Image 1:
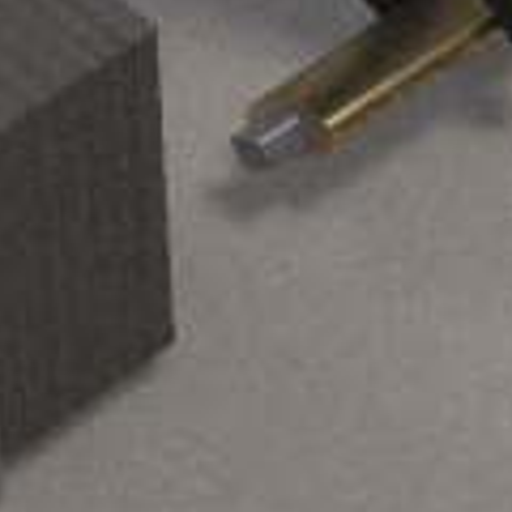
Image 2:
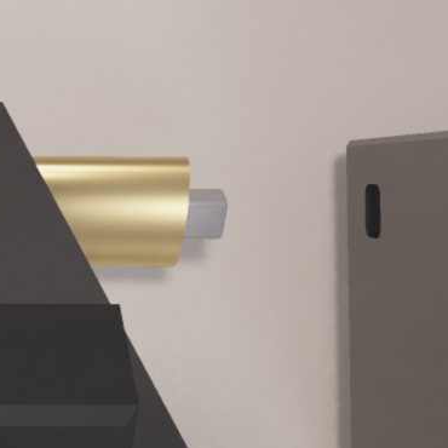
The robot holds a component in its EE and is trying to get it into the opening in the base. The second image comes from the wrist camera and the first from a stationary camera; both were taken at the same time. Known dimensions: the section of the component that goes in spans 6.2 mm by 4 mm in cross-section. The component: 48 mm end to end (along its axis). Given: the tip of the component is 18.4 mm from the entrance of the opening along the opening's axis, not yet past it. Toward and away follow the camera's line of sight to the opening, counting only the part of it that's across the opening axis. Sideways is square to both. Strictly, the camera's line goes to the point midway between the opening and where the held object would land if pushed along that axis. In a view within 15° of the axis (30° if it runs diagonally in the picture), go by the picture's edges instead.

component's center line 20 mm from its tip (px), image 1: (394, 57)

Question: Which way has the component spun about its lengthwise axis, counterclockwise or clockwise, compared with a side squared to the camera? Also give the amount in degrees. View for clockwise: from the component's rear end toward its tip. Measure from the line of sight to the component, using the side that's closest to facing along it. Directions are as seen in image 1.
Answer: Unclear from this view: probably between 2° counterclockwise and 36° counterclockwise. I'd look again from closer, or from another side.
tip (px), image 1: (250, 154)
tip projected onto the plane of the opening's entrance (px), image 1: (116, 244)

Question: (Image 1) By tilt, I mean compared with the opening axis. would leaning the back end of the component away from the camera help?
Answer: yes

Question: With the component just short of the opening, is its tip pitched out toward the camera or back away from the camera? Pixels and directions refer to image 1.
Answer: Back away from the camera
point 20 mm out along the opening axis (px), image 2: (213, 213)
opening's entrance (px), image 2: (372, 211)
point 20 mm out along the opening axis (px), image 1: (262, 131)

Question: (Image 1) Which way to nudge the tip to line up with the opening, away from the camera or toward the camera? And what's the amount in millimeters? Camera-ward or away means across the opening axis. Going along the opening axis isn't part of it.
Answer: 2.1 mm toward

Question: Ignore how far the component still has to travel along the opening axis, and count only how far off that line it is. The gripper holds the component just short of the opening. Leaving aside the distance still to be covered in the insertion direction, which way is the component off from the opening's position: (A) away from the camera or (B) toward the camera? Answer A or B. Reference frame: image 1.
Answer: A

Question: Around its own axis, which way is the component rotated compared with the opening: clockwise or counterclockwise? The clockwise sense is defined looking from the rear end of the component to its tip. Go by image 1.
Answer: clockwise
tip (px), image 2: (221, 213)
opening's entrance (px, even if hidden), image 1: (116, 229)
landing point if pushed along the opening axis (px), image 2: (364, 212)
